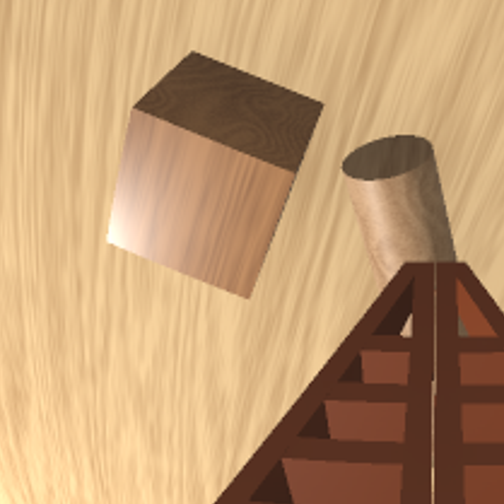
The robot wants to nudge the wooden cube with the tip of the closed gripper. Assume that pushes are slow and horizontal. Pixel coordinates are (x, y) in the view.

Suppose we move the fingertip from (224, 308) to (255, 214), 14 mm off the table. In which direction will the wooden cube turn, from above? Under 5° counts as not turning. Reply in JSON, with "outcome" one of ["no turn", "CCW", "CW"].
{"outcome": "CCW"}
